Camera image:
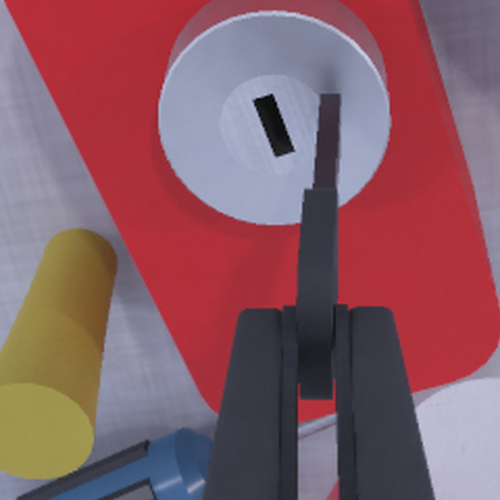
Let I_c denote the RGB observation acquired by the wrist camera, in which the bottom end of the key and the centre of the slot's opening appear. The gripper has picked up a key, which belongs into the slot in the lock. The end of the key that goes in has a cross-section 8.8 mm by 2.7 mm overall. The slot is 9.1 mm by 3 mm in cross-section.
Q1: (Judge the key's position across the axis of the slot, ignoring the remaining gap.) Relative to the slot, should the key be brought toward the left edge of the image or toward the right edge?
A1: It should be brought toward the left edge.
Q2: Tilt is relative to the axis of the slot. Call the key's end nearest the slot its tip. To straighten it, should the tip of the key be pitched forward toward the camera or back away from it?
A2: The tip should be pitched back away from the camera.
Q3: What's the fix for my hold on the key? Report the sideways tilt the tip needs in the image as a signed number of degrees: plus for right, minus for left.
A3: -3°
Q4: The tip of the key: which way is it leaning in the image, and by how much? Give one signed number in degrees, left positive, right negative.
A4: -3°
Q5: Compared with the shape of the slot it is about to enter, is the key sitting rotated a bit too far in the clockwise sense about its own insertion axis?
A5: Yes
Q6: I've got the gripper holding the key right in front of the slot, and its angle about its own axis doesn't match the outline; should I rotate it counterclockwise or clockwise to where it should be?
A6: Rotate it 18° counterclockwise.
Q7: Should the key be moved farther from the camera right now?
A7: Yes
